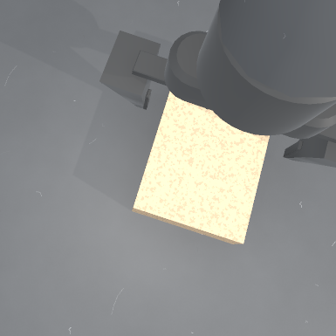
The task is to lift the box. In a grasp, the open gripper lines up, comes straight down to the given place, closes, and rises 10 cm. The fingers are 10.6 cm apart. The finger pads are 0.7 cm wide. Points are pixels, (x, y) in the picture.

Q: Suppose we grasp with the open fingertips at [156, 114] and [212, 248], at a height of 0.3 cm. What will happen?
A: A finger hits the box on the way in.
